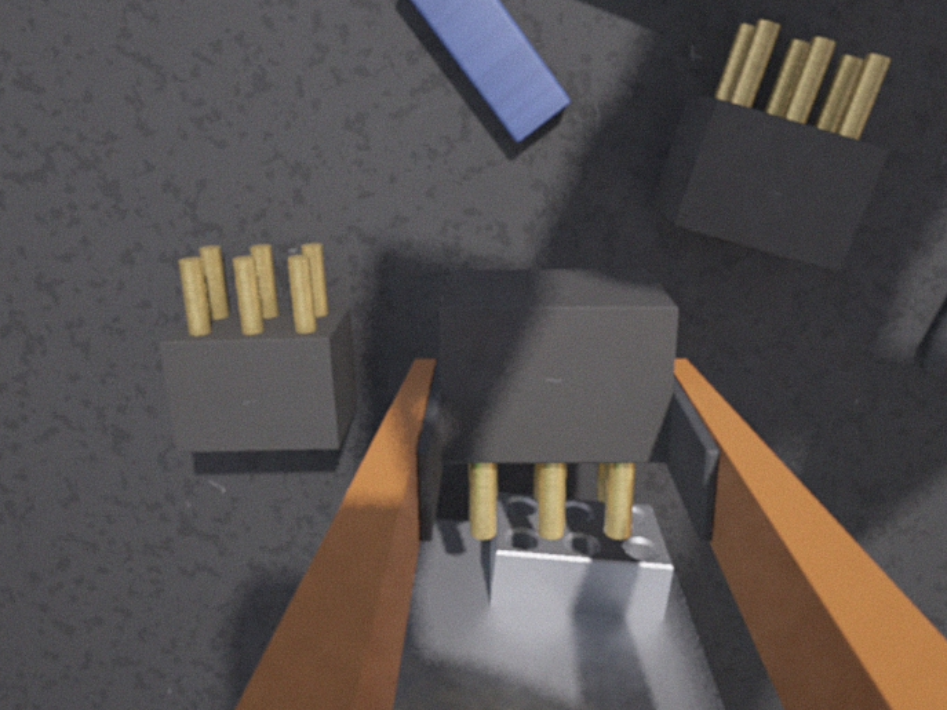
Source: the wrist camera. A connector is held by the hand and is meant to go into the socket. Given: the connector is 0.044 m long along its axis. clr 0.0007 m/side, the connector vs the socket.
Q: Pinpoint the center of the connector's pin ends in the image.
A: (548, 513)
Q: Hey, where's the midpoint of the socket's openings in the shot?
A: (579, 526)
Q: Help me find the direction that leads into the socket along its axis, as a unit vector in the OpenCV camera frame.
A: [-0.10, 0.95, 0.28]
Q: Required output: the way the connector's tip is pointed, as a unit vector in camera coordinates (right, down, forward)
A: [0.00, 0.96, 0.27]
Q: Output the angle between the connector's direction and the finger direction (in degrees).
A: 90°
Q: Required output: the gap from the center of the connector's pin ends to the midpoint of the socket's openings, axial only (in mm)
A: 11.4 mm
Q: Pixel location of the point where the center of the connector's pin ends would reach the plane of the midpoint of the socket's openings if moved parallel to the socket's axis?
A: (541, 566)
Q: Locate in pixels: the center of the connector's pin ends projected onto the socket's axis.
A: (586, 477)
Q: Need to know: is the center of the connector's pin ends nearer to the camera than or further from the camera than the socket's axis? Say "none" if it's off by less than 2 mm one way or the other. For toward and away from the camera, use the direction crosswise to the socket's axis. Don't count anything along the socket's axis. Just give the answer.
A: Nearer
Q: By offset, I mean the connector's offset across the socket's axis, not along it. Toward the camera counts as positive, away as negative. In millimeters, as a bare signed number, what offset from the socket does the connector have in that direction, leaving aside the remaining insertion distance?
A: 15.9
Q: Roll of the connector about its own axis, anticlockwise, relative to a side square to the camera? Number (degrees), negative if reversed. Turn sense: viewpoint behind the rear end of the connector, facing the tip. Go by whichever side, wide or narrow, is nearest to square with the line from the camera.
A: +4
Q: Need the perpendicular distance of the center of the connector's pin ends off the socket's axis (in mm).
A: 17.1 mm
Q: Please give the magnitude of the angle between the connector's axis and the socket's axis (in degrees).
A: 6°
